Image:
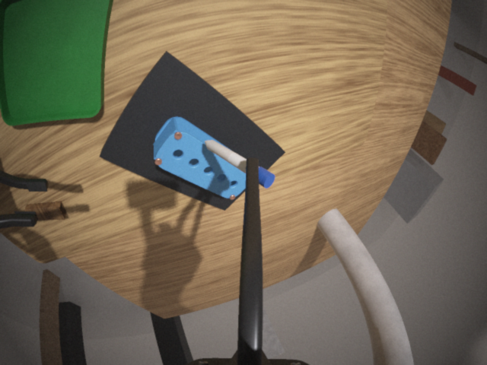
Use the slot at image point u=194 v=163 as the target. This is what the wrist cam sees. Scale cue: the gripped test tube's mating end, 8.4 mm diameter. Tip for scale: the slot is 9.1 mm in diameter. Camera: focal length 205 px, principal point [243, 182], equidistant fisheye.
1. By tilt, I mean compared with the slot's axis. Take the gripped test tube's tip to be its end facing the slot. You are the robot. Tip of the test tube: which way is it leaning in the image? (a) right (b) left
b
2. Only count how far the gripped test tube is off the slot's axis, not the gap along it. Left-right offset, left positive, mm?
-15.9 mm
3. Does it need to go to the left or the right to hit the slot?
left
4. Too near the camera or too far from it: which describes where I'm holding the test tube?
Too near the camera.
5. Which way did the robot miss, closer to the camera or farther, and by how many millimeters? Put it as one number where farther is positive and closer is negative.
-23.2 mm
